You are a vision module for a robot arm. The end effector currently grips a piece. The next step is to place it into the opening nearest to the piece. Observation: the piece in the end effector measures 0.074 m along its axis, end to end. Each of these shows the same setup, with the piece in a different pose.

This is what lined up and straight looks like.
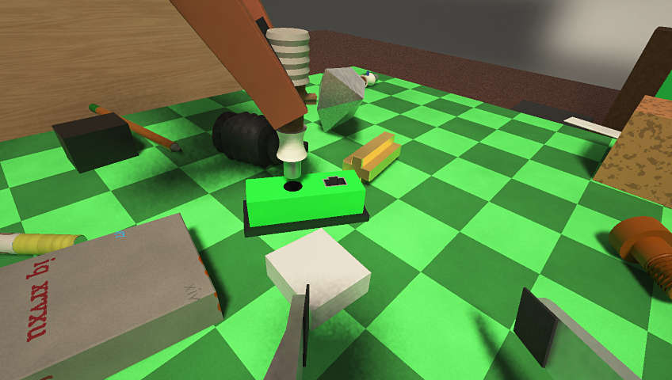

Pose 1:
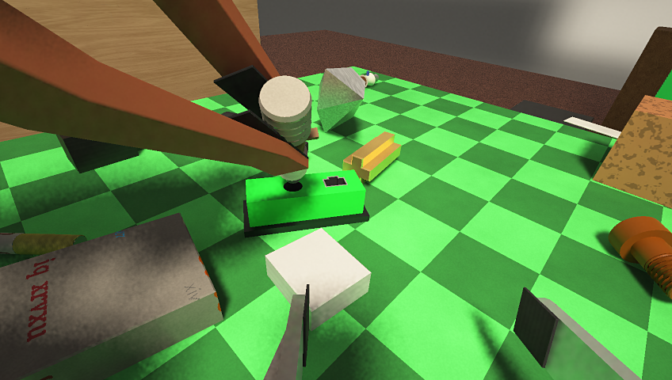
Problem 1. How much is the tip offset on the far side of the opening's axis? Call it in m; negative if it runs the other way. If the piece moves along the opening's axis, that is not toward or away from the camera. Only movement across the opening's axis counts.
0.002
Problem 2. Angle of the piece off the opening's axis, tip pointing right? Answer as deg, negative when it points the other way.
1.5

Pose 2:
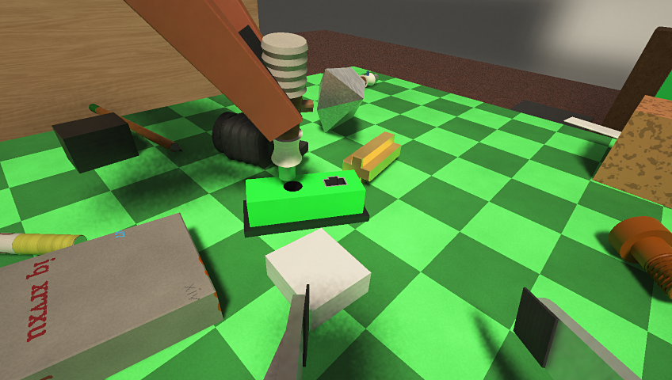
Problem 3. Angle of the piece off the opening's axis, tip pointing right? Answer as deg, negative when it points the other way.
-1.3
